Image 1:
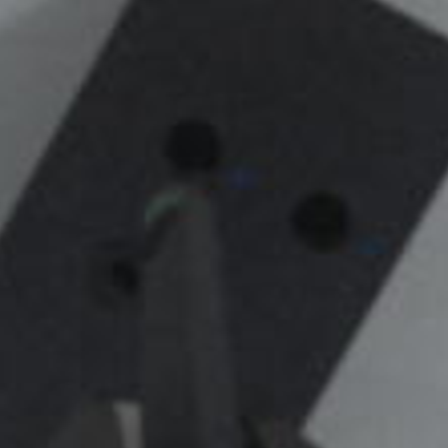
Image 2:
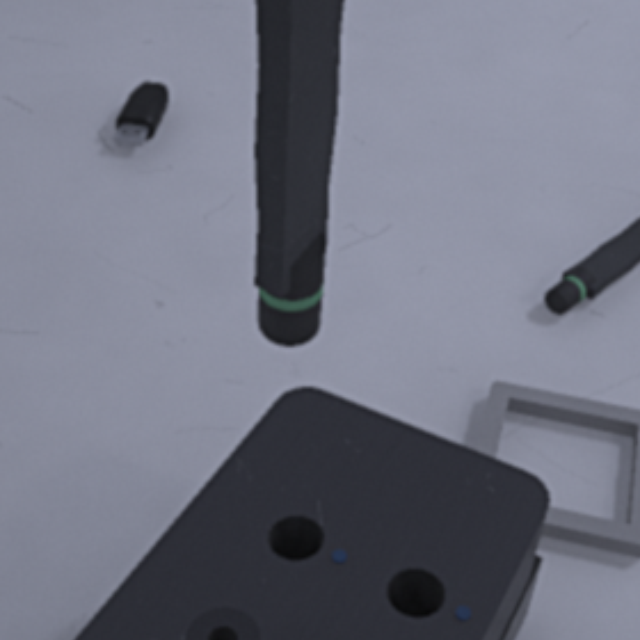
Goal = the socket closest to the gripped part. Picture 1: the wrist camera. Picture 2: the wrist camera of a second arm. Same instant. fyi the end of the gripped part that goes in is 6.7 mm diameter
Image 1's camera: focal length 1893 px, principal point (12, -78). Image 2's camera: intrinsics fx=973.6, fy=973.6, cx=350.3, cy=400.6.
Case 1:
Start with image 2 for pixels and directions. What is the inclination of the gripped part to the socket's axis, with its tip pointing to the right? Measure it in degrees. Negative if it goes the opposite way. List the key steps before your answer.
Tip at (289, 325)
30 mm back along its center line: (299, 72)
If it were straight, that would be at (284, 53)
The difference has a component of 15.0 px to the right
At about 12.06 px/mm, that's 15.0 / 12.06 = 1.2 mm
Its tail end leans asin(1.2 / 30) = 2° that way, so its tip points to the left
Final answer: -2
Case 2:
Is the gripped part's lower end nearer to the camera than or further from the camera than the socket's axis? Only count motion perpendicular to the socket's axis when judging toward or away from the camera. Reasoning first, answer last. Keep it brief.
Tip at (289, 325), socket at (296, 537)
Gap along the axis ≈ 39.9 mm
Pushed straight in, it lands at (293, 549)
Its miss has a component of 12.1 px nearer to the camera
Scale that way ≈ 5.99 px/mm
Offset = 12.1 / 5.99 = 2.0 mm
Final answer: Nearer
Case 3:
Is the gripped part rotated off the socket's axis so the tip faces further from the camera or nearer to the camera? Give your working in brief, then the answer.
Tip at (289, 325)
30 mm back along its center line: (299, 72)
If it were straight, that would be at (284, 53)
The difference has a component of 16.6 px nearer to the camera
At about 5.6 px/mm, that's 16.6 / 5.6 = 3.0 mm
Its tail end leans asin(3.0 / 30) = 6° that way, so its tip points further from the camera
Final answer: Further
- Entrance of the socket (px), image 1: (192, 150)
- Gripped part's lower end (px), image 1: (177, 215)
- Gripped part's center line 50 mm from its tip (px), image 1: (182, 378)
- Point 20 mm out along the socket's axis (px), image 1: (187, 171)
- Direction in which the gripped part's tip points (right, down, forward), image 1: [0.08, -0.10, 0.99]
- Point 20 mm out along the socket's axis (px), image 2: (294, 438)
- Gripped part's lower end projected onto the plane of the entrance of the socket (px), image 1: (190, 166)
